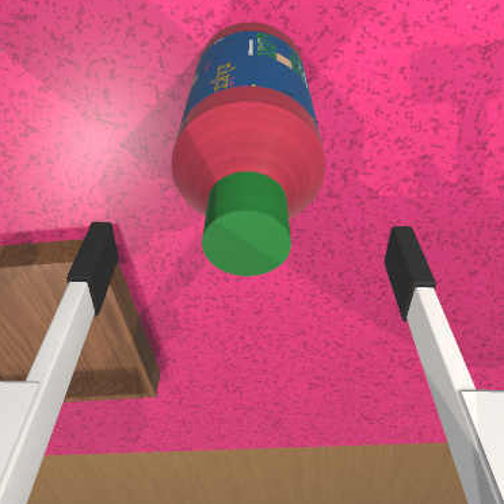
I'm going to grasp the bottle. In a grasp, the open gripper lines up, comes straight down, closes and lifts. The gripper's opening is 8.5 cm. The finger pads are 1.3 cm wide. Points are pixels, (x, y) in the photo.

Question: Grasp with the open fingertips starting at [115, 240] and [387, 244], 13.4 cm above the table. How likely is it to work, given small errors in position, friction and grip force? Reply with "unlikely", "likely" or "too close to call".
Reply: too close to call
